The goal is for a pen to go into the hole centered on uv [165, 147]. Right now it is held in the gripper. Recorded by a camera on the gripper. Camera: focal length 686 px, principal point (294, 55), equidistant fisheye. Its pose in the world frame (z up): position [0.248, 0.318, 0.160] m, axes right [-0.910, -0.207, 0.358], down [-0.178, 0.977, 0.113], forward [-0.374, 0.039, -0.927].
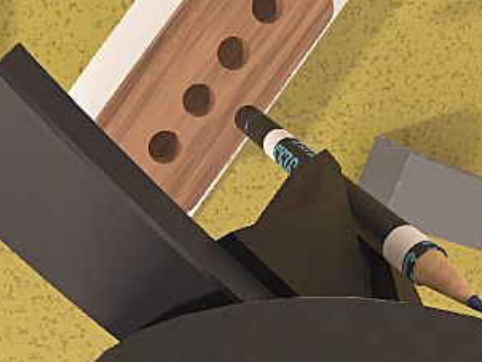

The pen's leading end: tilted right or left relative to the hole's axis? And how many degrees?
3° left
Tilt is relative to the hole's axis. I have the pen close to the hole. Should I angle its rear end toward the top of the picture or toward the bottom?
Top
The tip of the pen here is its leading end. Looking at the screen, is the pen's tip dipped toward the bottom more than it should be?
No
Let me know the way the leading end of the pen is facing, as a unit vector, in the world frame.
[0.07, -0.08, -0.99]
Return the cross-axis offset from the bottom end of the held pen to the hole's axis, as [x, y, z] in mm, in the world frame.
[13.7, 18.4, 0.0]
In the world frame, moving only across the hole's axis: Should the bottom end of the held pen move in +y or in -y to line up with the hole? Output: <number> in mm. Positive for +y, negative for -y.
18.4
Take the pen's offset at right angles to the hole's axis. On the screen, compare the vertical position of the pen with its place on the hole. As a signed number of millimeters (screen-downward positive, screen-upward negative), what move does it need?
+14.9 mm
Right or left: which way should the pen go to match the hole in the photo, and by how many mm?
Left, 17.5 mm
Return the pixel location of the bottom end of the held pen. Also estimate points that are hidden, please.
(246, 117)
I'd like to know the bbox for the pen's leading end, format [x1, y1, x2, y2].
[237, 107, 255, 126]
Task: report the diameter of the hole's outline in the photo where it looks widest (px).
34
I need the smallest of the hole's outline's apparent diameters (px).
33
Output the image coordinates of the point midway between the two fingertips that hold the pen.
(339, 187)
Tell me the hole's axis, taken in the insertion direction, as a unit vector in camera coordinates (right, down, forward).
[-0.36, -0.11, 0.93]
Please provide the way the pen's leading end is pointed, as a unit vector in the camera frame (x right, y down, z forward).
[-0.40, -0.20, 0.89]
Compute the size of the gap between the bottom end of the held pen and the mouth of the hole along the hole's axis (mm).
31.3
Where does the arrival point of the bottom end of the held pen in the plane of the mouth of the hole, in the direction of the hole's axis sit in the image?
(217, 97)
